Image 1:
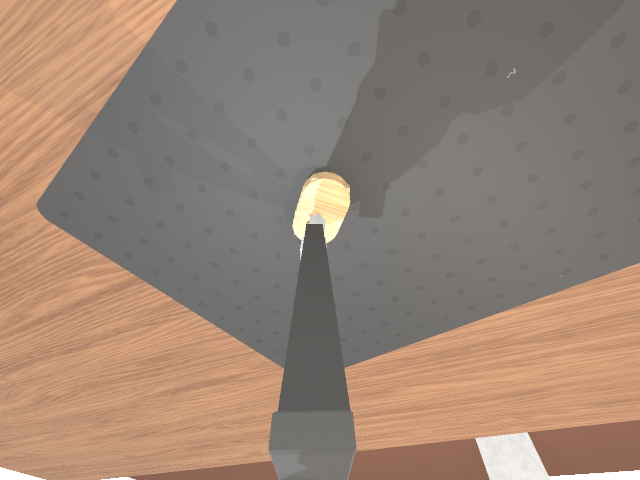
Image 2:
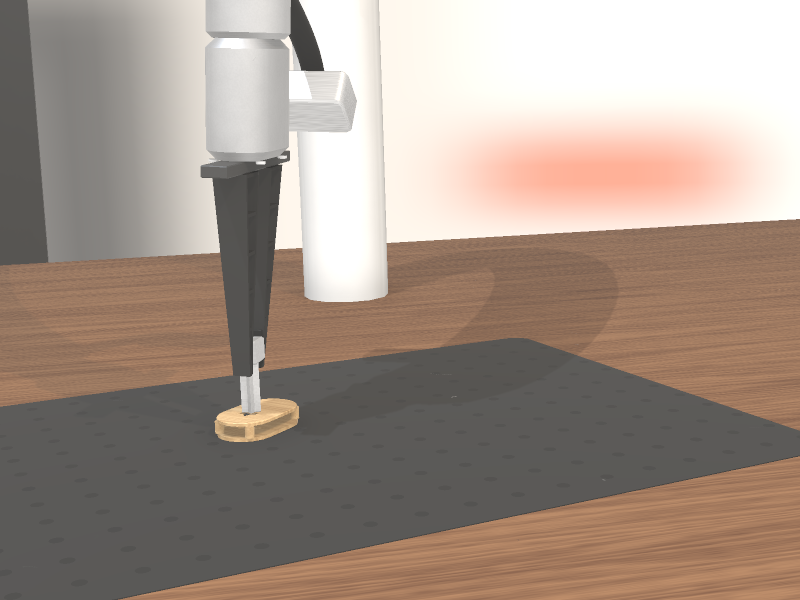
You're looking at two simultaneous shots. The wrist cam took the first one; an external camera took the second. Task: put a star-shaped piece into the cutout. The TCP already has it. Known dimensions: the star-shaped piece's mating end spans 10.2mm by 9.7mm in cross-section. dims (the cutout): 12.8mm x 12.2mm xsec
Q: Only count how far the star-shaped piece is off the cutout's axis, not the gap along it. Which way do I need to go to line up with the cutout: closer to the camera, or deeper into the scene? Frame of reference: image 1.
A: Deeper into the scene.
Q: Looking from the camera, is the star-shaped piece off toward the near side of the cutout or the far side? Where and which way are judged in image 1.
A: Near side
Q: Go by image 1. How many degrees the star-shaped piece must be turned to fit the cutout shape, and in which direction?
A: 18° clockwise
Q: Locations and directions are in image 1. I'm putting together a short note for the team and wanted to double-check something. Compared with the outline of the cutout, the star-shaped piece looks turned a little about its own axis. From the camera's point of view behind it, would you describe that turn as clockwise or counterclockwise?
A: Counterclockwise
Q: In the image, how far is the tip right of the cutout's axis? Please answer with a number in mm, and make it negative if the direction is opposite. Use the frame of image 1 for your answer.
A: 1
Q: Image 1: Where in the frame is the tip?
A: (317,219)
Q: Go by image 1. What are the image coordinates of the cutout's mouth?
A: (315,220)
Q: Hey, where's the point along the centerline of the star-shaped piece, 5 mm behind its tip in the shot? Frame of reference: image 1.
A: (316,223)
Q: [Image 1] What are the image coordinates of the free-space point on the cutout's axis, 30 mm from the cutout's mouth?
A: (312,249)
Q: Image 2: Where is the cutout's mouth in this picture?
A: (248,412)
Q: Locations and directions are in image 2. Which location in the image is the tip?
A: (251,411)
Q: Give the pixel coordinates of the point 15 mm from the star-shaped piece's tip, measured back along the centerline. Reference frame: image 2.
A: (250,384)
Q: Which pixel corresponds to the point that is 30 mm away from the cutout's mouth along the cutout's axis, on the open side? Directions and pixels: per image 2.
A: (246,358)
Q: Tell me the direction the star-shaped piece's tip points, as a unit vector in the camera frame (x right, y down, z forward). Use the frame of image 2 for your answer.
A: [0.03, 0.98, 0.19]
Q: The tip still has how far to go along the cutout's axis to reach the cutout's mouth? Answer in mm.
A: 0 mm
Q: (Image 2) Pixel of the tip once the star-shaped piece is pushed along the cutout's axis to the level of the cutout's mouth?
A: (251,411)
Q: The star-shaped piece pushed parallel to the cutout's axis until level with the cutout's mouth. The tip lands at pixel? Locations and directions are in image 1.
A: (317,218)
